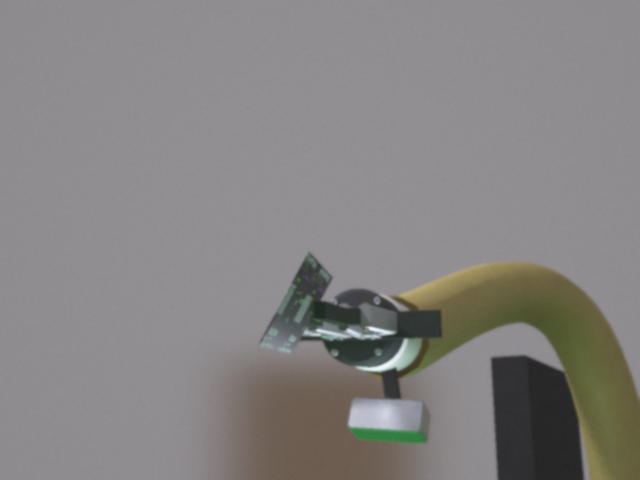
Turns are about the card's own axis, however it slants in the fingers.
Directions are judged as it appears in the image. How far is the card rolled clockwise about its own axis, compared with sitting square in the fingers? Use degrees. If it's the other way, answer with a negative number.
28

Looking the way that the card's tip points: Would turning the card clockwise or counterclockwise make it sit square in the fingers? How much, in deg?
clockwise, 28°

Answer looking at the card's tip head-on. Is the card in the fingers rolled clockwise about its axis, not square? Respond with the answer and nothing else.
yes

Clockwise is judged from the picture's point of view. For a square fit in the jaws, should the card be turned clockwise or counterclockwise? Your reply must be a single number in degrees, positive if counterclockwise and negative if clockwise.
28
